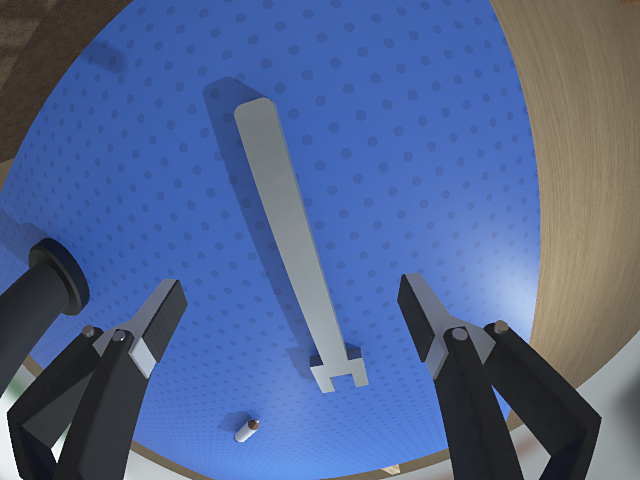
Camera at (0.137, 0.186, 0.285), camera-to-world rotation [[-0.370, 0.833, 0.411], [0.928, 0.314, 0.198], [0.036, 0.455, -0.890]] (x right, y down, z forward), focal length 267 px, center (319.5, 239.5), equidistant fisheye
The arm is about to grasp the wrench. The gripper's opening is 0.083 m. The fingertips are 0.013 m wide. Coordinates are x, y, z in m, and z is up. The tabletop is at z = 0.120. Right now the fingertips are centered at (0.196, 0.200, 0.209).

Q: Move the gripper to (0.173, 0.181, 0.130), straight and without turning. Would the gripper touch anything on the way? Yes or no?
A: No
